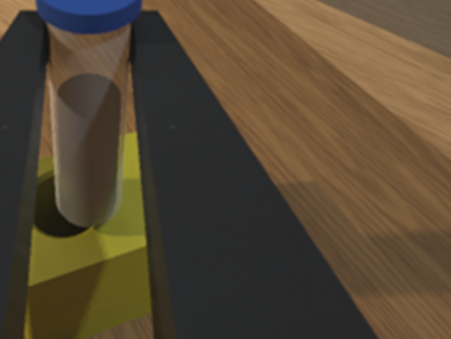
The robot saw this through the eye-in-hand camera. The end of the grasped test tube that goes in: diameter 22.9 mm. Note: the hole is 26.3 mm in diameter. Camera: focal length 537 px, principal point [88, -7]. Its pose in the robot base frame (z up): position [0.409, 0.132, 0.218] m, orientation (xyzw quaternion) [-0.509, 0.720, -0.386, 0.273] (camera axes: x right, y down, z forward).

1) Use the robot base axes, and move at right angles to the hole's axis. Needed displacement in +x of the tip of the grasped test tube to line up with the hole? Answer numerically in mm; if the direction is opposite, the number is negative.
5.3

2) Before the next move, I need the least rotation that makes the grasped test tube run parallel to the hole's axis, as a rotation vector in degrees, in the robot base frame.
[1, 2, 0]

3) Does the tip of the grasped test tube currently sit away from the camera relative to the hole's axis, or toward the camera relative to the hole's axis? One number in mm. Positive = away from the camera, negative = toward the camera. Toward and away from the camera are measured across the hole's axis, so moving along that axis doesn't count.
-2.9

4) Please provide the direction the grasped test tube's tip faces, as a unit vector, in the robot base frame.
[0.04, -0.01, -1.00]

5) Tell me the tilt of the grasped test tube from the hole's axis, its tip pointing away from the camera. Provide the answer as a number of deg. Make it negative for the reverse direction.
2

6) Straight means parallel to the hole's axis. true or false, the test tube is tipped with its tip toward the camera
false

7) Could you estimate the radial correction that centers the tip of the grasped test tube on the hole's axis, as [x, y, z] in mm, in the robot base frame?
[5.3, 7.4, 0.0]
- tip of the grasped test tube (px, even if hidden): [88, 198]
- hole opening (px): [64, 201]
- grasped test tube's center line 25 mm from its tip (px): [88, 153]
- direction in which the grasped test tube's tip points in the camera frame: [0.00, 0.81, 0.59]
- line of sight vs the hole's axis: 35°
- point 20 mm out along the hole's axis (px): [63, 165]
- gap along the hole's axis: 5.5 mm
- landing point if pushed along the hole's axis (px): [88, 207]
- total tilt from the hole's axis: 2°
